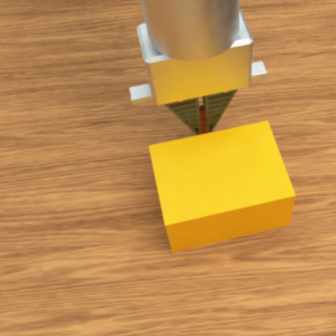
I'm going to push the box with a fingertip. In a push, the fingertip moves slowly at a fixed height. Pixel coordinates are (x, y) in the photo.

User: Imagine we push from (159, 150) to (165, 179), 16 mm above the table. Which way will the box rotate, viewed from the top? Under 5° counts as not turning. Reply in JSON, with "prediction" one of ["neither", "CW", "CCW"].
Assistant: {"prediction": "CCW"}
